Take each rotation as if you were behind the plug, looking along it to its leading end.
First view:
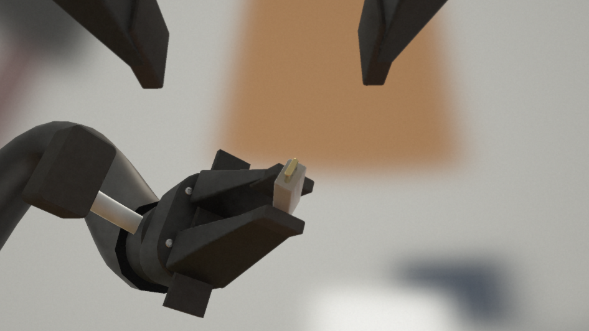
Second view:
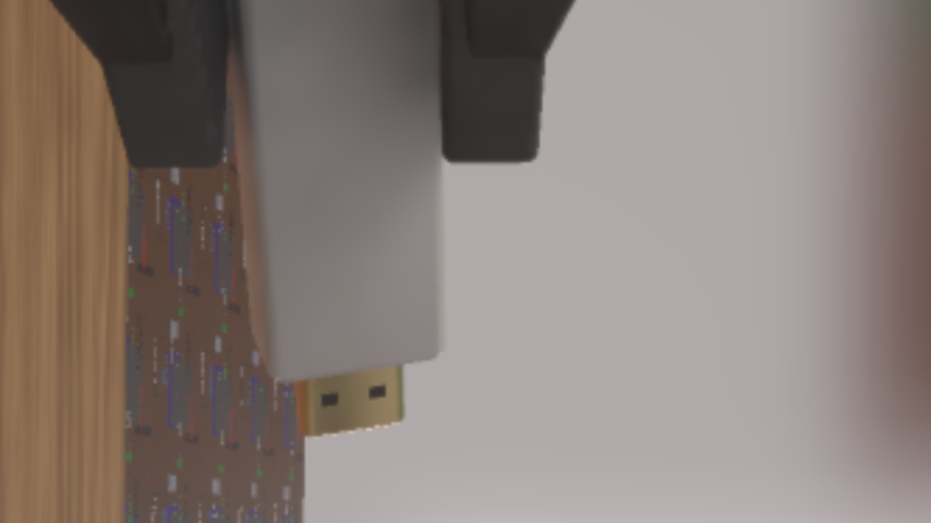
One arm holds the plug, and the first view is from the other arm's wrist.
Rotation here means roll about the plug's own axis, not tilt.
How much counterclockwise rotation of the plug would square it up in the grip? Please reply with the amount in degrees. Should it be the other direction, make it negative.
-15
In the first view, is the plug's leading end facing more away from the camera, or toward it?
toward
